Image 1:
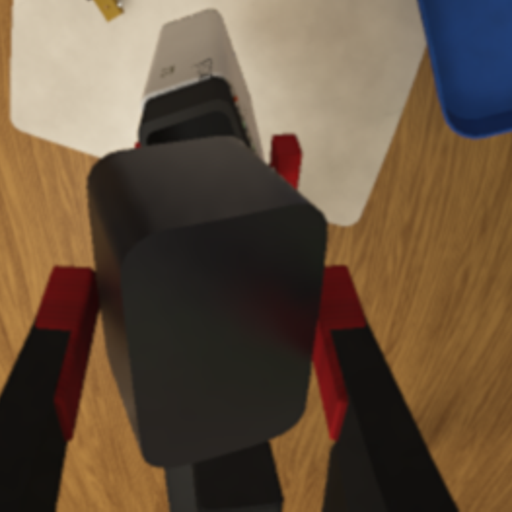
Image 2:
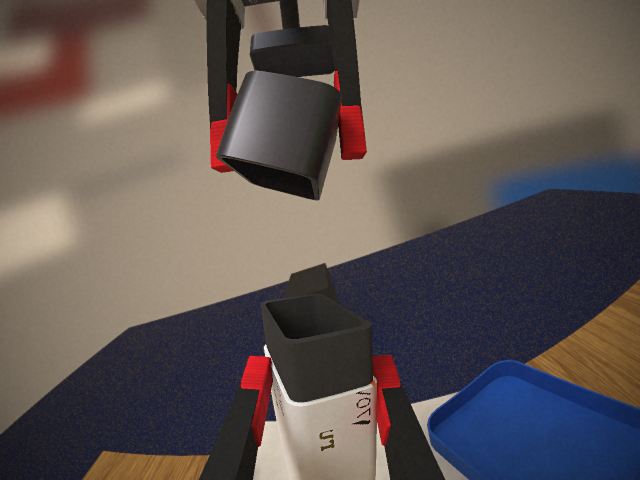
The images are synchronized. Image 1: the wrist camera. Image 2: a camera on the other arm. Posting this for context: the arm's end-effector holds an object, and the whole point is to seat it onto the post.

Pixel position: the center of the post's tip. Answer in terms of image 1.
(210, 187)
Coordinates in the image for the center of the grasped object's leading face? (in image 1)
(175, 266)
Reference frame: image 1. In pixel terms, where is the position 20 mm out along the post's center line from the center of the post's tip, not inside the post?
(211, 224)
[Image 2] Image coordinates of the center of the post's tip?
(306, 312)
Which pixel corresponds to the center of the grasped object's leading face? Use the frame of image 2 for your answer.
(276, 182)
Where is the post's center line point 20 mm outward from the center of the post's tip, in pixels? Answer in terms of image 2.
(302, 260)
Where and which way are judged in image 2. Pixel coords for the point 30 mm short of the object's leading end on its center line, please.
(296, 114)
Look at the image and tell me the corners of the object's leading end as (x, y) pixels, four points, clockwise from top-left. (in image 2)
(208, 152), (317, 177), (319, 202), (252, 185)
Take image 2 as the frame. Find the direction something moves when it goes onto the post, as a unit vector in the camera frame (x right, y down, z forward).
[0.08, 1.00, 0.06]
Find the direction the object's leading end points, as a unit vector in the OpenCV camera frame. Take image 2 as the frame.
[-0.26, 0.97, 0.01]
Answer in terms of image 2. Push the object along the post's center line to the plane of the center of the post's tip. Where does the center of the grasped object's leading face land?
(287, 307)
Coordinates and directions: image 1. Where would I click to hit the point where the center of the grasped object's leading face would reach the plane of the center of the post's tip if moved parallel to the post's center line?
(181, 161)
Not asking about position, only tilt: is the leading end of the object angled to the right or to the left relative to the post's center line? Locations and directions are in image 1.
left
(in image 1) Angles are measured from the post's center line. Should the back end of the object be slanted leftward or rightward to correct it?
It should be slanted leftward.
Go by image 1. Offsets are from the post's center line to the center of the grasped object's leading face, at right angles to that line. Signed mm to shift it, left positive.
-9 mm
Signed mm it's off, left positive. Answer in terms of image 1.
9 mm
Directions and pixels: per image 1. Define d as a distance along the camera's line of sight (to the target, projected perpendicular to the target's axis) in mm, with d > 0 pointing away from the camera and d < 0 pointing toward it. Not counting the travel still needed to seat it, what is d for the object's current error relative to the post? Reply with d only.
-9
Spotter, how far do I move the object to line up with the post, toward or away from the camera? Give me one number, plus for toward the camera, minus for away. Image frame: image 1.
-9 mm
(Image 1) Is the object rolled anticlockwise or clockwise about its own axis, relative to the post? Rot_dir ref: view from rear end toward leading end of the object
clockwise
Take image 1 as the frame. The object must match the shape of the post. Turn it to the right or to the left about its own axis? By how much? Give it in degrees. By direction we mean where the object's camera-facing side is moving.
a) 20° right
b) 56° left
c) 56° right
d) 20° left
d
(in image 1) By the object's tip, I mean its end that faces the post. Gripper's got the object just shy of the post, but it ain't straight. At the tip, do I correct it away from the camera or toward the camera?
Toward
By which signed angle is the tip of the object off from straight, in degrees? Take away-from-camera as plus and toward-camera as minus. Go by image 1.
+3°
